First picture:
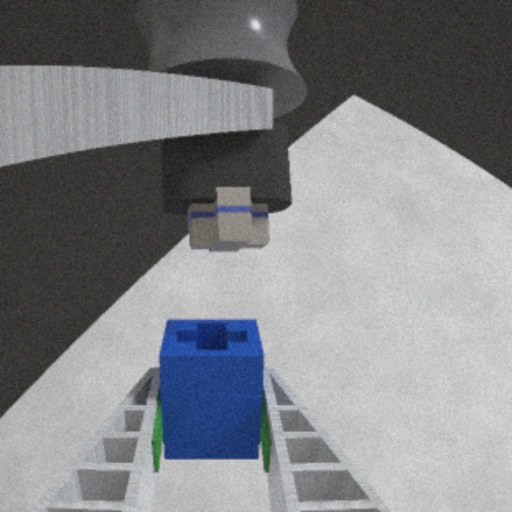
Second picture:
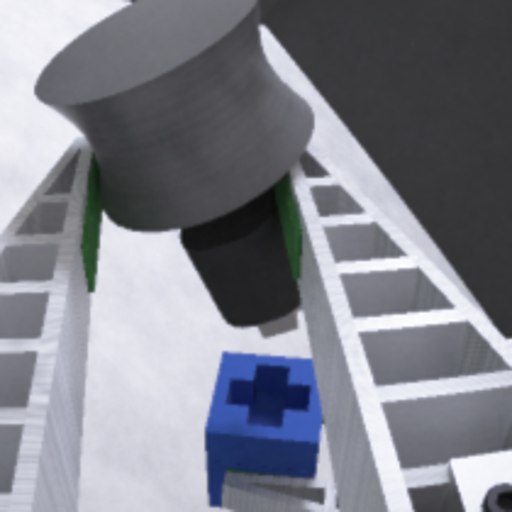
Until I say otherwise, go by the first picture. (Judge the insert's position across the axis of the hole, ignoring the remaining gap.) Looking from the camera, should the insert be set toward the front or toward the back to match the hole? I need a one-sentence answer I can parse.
It should be set toward the back.

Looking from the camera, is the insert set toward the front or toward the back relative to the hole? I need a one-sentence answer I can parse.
It is set toward the front.

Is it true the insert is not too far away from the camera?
Yes

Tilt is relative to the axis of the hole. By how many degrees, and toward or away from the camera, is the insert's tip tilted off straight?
20.9 degrees, toward the camera.

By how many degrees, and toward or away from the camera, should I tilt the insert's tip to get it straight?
20.9 degrees, away from the camera.

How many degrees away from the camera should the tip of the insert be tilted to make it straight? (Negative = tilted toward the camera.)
20.9°

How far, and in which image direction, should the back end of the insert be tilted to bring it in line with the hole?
2.8° to the right

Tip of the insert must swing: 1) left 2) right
1

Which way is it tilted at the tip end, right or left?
right

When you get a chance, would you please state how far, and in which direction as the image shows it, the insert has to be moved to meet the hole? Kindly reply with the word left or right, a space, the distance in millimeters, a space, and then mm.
left 5 mm

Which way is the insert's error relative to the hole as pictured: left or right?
Right
